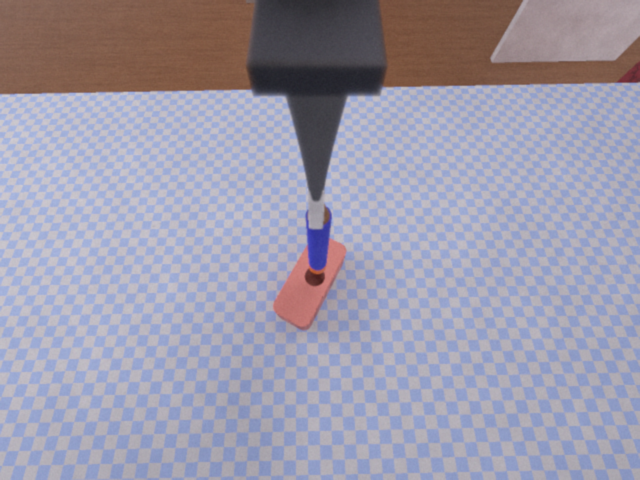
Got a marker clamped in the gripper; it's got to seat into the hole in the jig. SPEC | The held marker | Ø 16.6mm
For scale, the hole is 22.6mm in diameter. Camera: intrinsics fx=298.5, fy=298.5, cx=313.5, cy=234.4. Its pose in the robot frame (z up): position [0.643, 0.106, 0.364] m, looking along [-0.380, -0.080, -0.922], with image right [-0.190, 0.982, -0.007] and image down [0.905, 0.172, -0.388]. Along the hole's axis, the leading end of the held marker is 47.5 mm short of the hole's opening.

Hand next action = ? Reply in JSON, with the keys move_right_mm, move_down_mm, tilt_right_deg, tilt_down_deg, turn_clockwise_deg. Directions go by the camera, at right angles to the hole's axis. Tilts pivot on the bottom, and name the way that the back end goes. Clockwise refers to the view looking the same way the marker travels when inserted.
{"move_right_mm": -2.7, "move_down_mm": -2.5, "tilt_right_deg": 0, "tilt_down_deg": 0, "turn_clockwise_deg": 0}
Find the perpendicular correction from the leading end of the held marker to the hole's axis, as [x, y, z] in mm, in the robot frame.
[-1.9, -3.1, 0.0]
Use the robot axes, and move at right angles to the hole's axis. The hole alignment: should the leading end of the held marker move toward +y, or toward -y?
-y
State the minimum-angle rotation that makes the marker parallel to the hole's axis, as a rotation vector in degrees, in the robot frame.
[0, 0, 0]
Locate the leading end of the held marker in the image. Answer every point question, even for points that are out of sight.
(317, 265)
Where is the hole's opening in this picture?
(314, 276)
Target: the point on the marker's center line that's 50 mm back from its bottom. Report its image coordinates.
(318, 247)
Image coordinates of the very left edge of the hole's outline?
(304, 276)
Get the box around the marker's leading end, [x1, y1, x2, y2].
[309, 258, 325, 273]
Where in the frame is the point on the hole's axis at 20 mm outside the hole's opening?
(314, 271)
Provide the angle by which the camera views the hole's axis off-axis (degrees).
15°
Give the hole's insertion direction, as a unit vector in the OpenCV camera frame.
[0.01, 0.39, 0.92]
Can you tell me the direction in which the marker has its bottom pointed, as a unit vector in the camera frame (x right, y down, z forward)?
[0.00, 0.39, 0.92]
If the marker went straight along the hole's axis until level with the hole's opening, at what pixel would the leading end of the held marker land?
(317, 278)
